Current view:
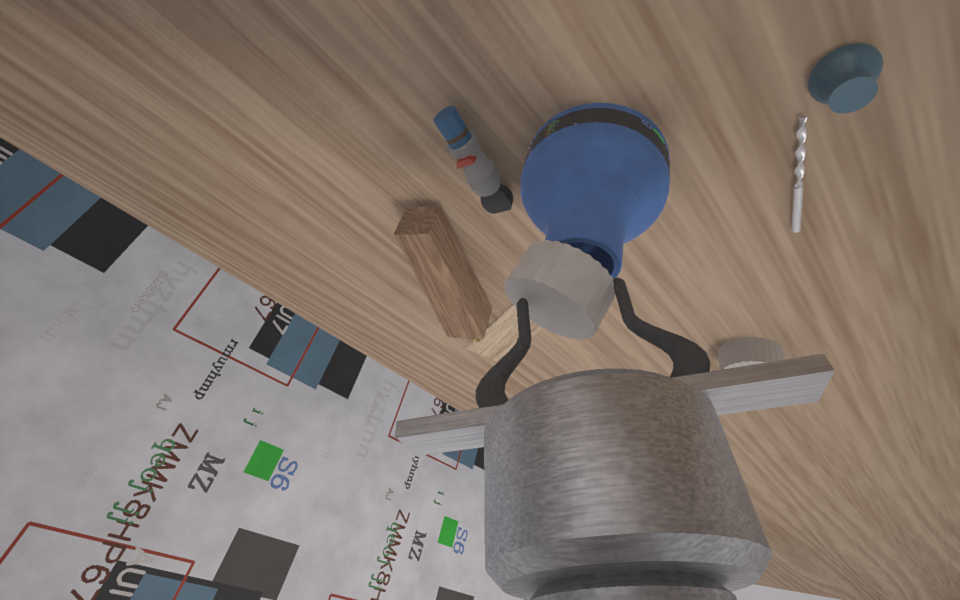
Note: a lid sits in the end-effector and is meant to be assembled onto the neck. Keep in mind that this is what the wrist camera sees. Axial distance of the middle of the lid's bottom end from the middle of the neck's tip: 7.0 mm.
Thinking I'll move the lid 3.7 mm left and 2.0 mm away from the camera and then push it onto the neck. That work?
No. That move goes the wrong way. Swing the lid's tail end 19° right and 9° toward the camera, pivoting on its leading end. Shift the lid 3.7 mm right and 2.0 mm away from the camera. Then push it straight on.
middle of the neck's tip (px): (580, 264)
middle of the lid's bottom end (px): (569, 273)
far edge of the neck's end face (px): (576, 287)
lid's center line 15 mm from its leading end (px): (551, 303)
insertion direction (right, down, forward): [0.24, -0.80, 0.55]
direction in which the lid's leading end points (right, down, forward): [0.53, -0.78, 0.33]
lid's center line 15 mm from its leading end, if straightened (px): (564, 304)
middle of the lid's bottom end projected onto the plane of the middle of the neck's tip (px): (571, 260)
